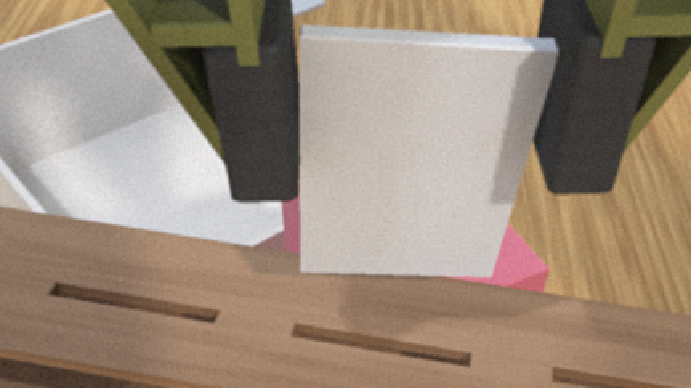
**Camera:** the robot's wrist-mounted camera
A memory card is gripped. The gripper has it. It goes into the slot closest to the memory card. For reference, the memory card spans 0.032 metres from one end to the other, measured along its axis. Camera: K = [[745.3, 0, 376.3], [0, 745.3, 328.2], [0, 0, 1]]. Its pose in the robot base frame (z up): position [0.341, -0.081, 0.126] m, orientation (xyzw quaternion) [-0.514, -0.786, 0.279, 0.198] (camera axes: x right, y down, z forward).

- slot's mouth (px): (380, 343)
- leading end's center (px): (396, 269)
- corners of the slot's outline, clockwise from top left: (295, 322), (471, 351), (469, 365), (290, 335)
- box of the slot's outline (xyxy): [290, 322, 471, 365]
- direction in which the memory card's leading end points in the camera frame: [-0.08, 0.61, 0.79]
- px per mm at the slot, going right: 7.4
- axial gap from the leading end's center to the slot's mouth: 11.1 mm
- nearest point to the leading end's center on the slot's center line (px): (383, 286)
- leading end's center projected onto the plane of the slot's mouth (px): (392, 326)

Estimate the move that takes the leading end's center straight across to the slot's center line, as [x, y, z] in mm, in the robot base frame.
[3.4, -0.3, 0.0]

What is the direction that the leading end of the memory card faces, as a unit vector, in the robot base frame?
[-0.02, -0.07, -1.00]

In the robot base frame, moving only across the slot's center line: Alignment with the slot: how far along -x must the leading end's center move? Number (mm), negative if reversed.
-3.4

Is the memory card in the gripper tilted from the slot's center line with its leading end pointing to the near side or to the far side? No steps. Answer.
far side

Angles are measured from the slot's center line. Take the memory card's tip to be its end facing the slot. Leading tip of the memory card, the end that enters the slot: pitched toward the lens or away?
Away

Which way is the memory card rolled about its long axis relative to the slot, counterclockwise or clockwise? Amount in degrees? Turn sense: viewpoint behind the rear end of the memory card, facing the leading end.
13 degrees counterclockwise

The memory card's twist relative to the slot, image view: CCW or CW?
CCW

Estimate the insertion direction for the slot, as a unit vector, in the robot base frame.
[0.00, 0.00, -1.00]

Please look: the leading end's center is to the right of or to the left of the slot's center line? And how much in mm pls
1.5 mm right

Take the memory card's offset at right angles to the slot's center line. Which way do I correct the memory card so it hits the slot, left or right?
left

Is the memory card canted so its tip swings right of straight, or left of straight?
Left

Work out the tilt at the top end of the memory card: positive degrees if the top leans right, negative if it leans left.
+3°

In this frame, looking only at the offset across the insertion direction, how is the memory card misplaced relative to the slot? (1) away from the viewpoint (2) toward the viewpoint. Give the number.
1
